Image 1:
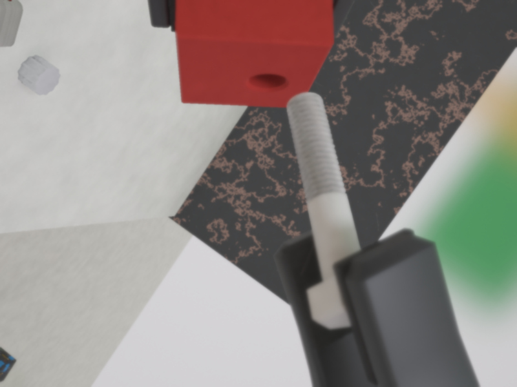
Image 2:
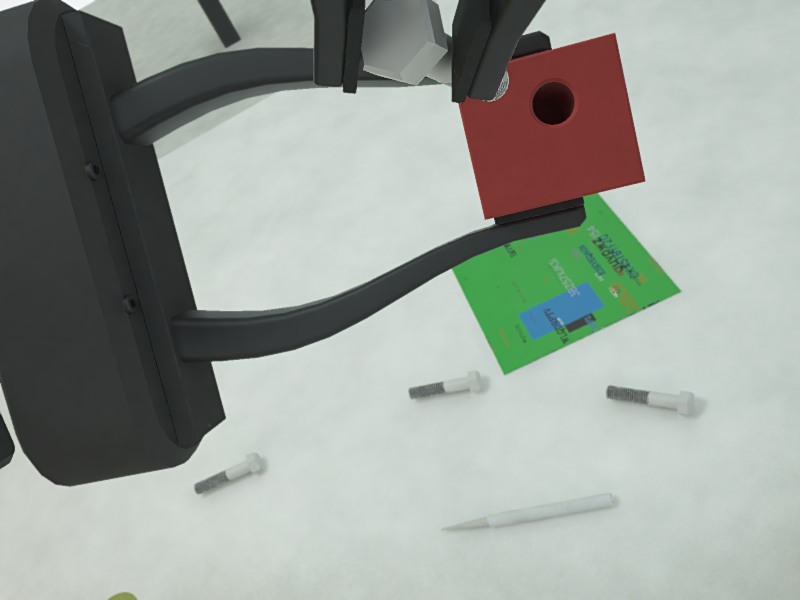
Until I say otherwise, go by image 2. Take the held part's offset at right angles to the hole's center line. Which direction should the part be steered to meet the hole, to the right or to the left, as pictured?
It should be steered to the right.
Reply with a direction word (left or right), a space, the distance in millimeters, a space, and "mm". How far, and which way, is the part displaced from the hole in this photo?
left 13.4 mm
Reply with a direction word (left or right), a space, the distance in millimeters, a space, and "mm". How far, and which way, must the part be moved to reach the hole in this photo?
right 13.4 mm
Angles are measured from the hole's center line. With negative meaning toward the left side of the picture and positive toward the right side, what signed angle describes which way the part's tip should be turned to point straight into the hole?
-18°
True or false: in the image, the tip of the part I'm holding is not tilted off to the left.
True
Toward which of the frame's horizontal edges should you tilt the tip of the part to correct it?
Toward the top edge
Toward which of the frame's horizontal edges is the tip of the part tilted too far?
Toward the bottom edge
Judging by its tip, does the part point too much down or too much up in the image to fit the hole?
down
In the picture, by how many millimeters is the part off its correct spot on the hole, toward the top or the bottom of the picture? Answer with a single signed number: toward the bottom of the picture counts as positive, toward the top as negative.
-3.2 mm
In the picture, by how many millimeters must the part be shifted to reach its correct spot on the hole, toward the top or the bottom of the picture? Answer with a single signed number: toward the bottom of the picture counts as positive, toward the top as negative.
+3.2 mm
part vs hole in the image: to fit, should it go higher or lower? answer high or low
low
